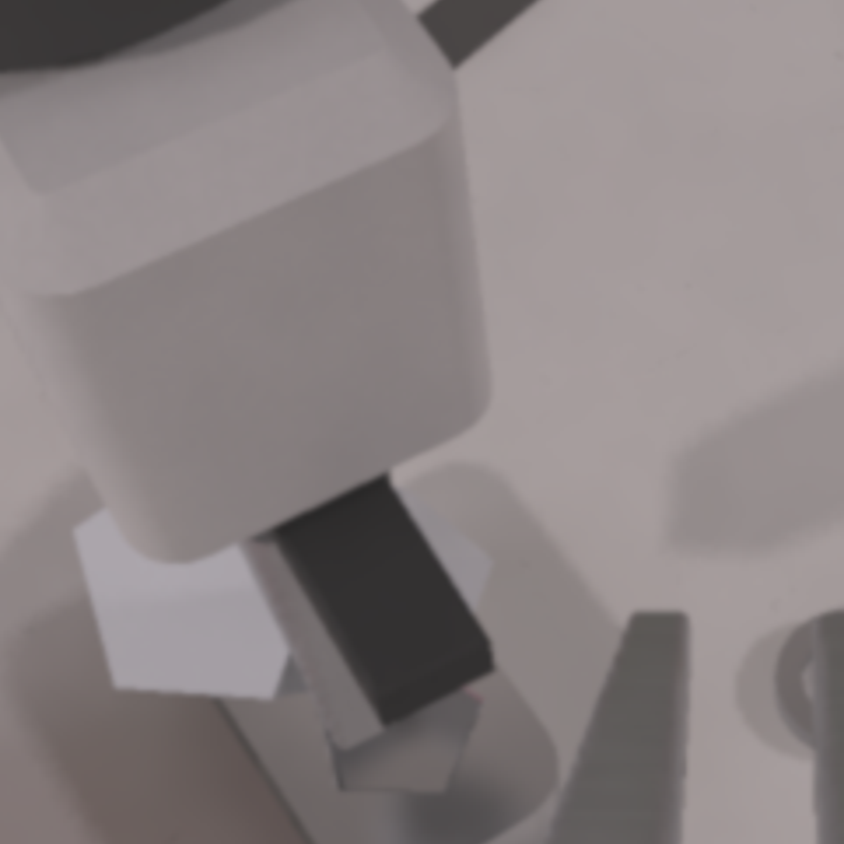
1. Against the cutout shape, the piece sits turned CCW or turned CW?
CW

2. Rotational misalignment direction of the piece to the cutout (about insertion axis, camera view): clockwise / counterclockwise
clockwise

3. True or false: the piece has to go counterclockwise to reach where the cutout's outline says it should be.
True.

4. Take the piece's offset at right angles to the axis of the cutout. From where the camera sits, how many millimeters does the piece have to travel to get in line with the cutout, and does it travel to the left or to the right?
7 mm, to the left

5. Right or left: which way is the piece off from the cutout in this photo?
It's off to the right.

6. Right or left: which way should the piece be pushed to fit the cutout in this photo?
It should be pushed to the left.

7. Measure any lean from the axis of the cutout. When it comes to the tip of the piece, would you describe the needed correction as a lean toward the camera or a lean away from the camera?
Toward

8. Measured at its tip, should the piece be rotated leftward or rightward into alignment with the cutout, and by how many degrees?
Leftward, 14°
